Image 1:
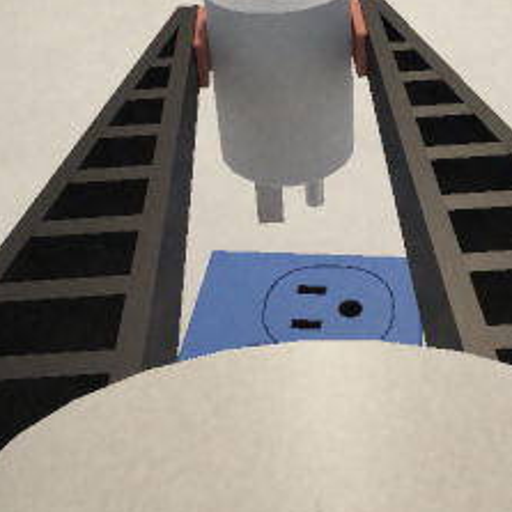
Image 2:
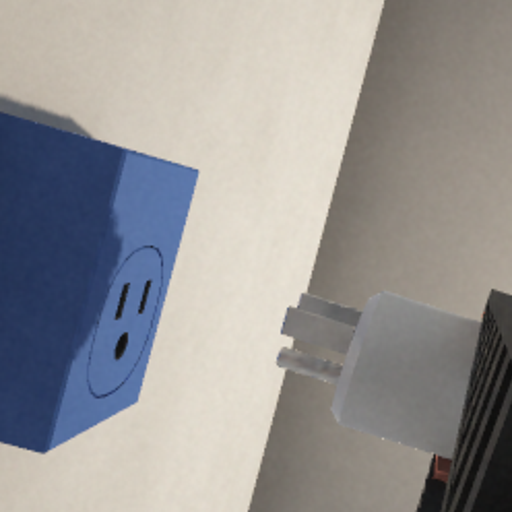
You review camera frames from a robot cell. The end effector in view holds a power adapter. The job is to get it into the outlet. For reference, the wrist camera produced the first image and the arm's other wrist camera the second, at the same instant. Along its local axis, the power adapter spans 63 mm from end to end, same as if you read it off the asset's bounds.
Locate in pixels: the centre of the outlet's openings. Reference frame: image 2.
[128, 321]

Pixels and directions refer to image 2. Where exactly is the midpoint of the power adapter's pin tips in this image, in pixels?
[285, 332]

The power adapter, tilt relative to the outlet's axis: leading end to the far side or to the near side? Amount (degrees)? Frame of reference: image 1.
Far side, 0.6°

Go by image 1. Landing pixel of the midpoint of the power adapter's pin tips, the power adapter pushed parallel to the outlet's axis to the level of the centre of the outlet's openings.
[302, 304]

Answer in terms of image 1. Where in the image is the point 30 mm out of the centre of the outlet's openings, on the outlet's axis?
[320, 219]

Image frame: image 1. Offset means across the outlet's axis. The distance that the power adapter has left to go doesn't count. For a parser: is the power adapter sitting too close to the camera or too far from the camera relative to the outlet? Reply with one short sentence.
It is too far from the camera.

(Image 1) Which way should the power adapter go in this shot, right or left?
It should go right.

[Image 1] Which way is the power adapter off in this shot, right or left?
It's off to the left.

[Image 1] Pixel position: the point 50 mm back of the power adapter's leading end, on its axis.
[279, 24]

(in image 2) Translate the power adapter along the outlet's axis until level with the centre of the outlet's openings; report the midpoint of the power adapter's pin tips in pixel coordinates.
[137, 290]

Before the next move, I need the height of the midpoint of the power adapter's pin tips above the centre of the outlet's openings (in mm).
34 mm

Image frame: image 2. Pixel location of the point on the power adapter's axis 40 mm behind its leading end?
[453, 386]

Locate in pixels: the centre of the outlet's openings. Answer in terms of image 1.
[328, 307]

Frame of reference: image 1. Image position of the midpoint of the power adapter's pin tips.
[291, 204]

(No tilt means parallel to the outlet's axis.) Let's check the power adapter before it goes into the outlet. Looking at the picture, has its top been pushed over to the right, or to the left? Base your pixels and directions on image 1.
Right

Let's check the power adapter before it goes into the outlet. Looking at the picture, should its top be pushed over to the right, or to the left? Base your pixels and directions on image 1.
Left

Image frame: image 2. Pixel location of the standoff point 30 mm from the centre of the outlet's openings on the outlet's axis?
[259, 357]

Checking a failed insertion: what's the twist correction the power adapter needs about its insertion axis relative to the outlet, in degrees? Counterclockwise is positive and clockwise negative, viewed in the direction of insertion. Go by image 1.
-10.3°

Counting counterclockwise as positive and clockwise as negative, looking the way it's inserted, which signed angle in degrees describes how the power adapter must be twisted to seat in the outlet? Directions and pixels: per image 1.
-10.3°

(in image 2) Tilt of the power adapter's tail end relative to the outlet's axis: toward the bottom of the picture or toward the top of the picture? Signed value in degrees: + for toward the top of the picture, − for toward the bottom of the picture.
-1.9
